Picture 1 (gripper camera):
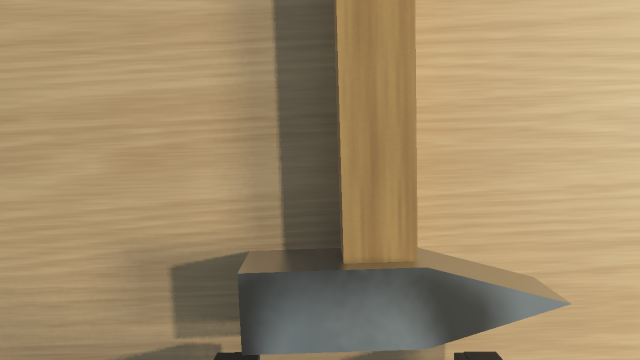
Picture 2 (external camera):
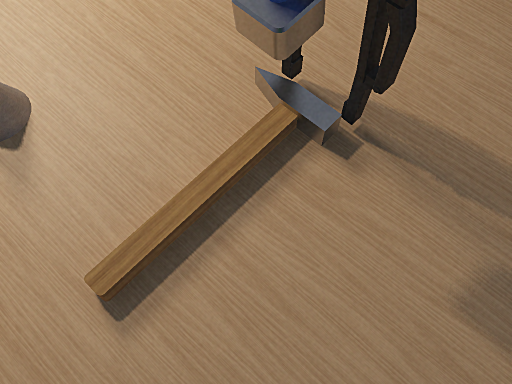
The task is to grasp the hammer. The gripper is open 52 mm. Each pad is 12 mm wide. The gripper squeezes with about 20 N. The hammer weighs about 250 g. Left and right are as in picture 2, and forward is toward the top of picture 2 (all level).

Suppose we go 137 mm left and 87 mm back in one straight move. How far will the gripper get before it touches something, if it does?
About 4 mm
